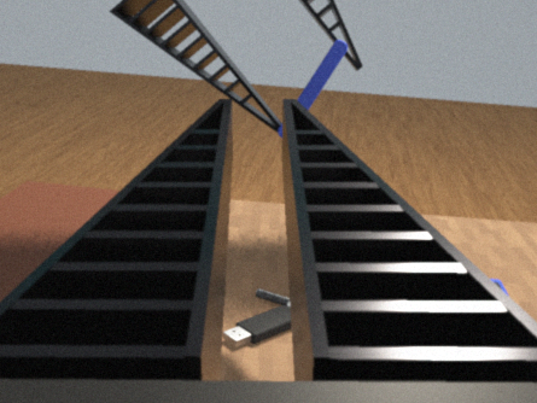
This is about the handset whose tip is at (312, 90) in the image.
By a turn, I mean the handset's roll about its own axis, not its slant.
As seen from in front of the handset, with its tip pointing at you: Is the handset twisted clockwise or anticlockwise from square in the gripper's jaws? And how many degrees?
anticlockwise, 18°
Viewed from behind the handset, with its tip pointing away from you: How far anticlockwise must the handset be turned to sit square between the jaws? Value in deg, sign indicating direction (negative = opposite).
18
